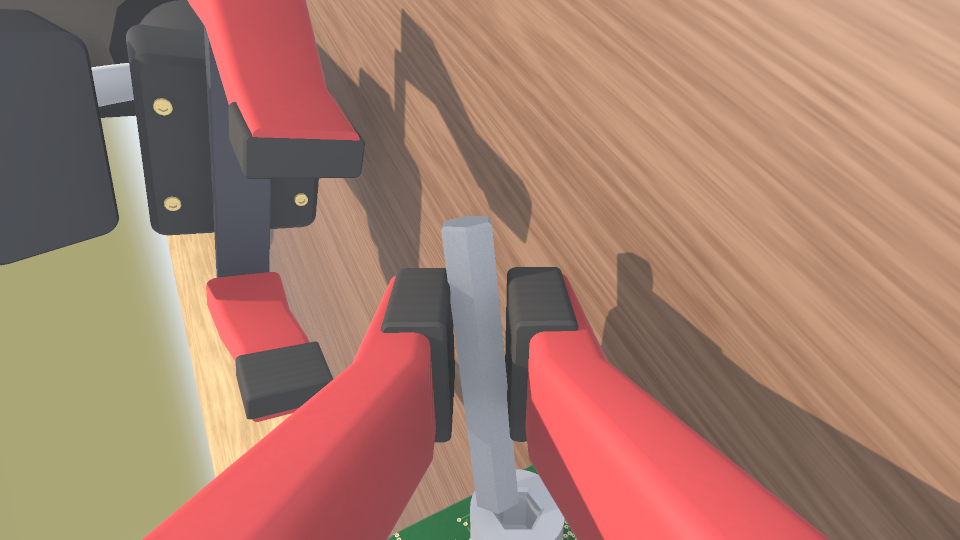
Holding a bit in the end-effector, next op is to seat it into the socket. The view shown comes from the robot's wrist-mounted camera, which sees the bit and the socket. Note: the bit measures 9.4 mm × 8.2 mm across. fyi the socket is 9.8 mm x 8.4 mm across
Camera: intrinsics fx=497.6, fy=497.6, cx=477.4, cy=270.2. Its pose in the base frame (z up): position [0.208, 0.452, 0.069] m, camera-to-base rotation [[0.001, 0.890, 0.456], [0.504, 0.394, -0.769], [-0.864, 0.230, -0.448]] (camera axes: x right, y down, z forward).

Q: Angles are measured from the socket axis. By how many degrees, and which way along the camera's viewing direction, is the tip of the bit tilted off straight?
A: 8° toward the camera
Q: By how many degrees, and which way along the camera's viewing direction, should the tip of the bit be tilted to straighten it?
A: 8° away from the camera
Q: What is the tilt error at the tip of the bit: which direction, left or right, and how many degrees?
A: Right, 7°
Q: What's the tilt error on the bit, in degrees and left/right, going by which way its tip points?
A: 7° right
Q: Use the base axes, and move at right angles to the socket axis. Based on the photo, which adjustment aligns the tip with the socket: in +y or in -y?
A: +y
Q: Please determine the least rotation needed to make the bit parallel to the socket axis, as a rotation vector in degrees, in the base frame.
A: [0, -1, -10]
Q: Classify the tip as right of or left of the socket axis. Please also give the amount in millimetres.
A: left, 4 mm
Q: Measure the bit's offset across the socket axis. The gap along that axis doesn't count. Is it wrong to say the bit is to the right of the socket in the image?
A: Yes
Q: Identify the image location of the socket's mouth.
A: [517, 507]
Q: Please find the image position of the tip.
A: [497, 497]
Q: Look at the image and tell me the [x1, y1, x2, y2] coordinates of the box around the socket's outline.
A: [494, 489, 540, 526]
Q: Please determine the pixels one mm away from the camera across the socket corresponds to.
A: 4.3
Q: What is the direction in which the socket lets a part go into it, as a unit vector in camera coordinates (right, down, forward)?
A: [0.00, 0.89, 0.46]
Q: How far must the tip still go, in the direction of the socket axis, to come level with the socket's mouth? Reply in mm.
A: 2 mm
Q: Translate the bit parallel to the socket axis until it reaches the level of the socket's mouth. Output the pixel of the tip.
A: [497, 506]
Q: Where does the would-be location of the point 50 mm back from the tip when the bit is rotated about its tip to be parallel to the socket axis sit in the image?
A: [503, 277]
